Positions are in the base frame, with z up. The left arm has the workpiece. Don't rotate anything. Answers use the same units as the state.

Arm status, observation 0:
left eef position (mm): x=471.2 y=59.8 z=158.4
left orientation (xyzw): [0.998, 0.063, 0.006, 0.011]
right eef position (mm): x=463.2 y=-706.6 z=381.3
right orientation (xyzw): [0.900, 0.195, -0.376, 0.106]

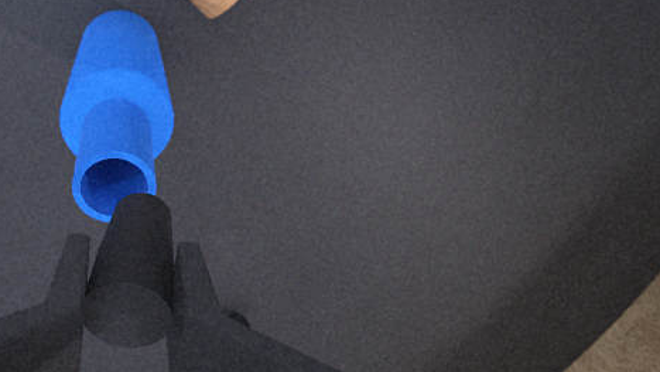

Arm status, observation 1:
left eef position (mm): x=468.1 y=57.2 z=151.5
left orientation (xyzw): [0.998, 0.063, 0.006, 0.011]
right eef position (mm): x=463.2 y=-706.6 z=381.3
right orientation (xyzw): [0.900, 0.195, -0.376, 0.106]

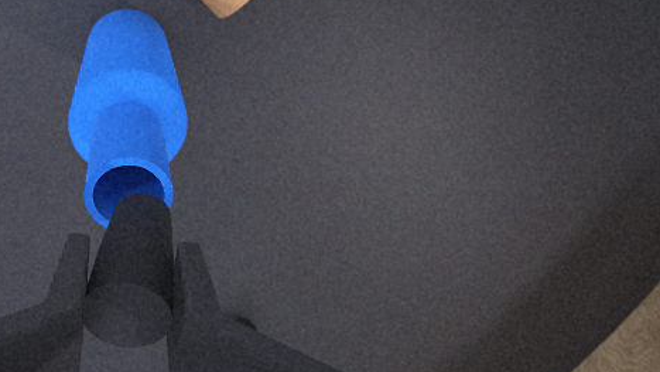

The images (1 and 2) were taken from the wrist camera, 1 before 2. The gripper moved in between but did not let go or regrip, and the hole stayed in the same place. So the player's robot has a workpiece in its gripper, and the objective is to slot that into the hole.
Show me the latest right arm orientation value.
[0.900, 0.195, -0.376, 0.106]
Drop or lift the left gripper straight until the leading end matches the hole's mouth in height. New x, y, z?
x=468.1 y=57.2 z=148.8
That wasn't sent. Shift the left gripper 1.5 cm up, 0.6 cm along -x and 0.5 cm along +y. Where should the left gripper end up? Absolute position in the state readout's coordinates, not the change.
x=462.1 y=62.2 z=166.5
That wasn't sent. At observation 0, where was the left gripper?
x=471.2 y=59.8 z=158.4
